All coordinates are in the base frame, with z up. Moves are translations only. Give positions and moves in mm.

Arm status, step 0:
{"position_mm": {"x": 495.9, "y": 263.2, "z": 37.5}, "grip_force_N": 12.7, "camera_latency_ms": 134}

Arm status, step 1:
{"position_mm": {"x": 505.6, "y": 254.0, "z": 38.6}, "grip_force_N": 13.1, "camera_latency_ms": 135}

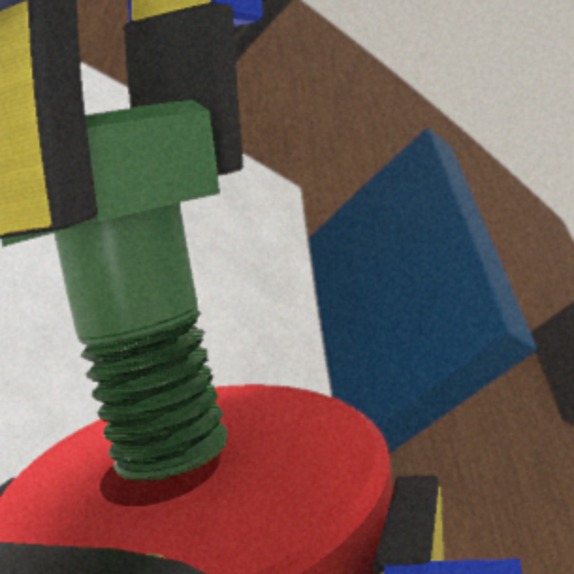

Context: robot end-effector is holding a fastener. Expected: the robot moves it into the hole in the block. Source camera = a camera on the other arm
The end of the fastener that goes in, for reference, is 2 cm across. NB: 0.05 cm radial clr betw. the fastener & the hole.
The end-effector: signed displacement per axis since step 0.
{"x": 9.7, "y": -9.2, "z": 1.1}
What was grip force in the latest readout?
13.1 N
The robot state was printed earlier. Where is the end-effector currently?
{"x": 505.6, "y": 254.0, "z": 38.6}
